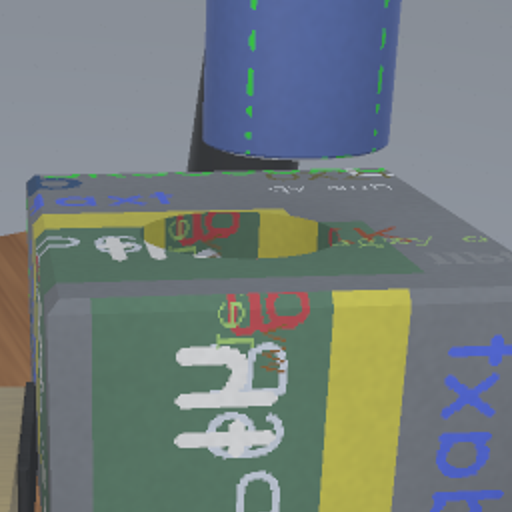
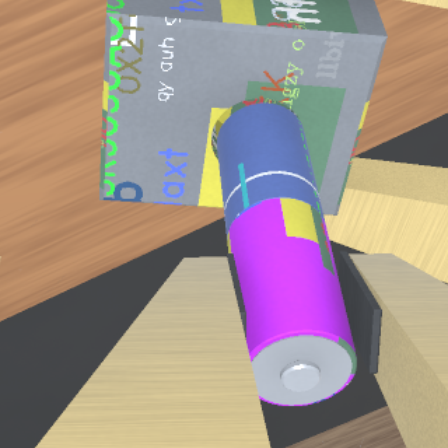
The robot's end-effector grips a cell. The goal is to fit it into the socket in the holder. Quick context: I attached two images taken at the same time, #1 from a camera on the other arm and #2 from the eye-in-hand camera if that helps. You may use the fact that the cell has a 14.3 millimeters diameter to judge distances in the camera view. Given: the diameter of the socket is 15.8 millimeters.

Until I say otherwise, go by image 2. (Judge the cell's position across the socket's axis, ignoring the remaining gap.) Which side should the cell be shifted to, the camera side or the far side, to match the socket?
The far side, 4.2 mm.
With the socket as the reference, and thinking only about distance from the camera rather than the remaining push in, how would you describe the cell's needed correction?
Further from the camera
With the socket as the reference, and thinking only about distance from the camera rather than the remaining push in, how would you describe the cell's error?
Closer to the camera than the target
